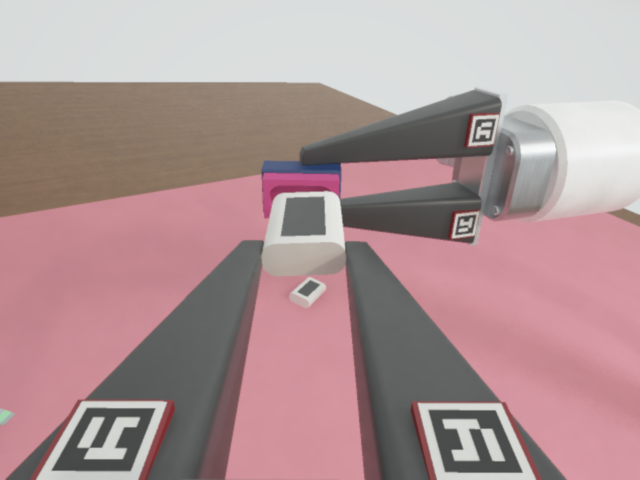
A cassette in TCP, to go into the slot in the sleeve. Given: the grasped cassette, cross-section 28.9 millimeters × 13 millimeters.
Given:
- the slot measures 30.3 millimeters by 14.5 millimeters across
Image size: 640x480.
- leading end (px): (306, 206)
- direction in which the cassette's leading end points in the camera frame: [-0.01, -0.47, 0.88]
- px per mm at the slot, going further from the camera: 1.9
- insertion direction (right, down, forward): [0.00, -0.47, 0.88]
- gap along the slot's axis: 20.0 mm
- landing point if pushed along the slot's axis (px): (307, 189)
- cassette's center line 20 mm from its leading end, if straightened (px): (305, 227)

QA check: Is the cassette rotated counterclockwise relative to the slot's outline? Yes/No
Yes

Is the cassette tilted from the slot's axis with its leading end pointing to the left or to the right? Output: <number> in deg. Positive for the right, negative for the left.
0

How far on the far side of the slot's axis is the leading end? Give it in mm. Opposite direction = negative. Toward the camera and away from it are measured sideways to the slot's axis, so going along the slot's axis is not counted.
-5.7

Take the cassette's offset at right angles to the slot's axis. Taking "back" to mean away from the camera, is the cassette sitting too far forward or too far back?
too far forward

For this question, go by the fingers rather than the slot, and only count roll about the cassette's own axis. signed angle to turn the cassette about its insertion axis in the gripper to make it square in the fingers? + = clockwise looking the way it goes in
+3°

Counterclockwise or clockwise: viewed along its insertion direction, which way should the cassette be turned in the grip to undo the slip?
It should be turned clockwise in the grip.
